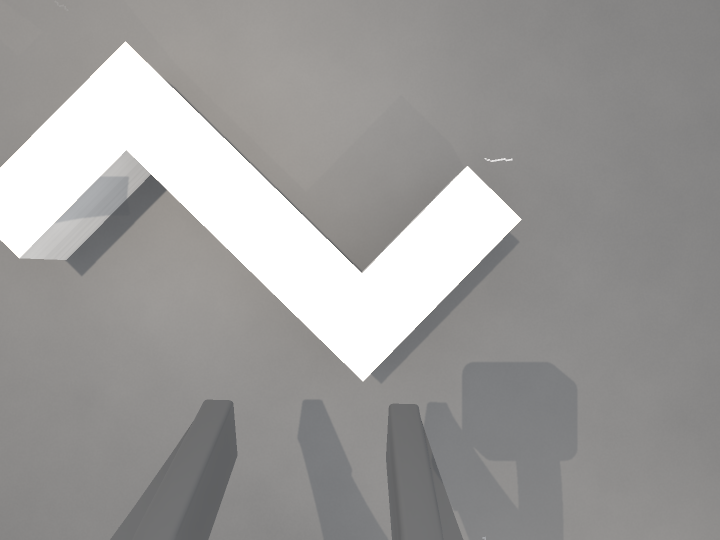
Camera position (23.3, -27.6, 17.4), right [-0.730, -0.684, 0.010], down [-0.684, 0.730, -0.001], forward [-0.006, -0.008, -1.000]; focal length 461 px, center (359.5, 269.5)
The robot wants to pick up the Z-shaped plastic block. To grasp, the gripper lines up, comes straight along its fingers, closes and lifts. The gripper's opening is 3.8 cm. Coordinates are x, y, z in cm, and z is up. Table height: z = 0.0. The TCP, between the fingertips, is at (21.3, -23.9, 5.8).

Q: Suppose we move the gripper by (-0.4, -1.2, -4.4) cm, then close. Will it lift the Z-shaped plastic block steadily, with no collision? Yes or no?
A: No

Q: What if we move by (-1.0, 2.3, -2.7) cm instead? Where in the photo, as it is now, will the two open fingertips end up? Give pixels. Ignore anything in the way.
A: (231, 476) and (354, 478)

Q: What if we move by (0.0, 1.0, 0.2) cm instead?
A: (204, 462) and (359, 466)
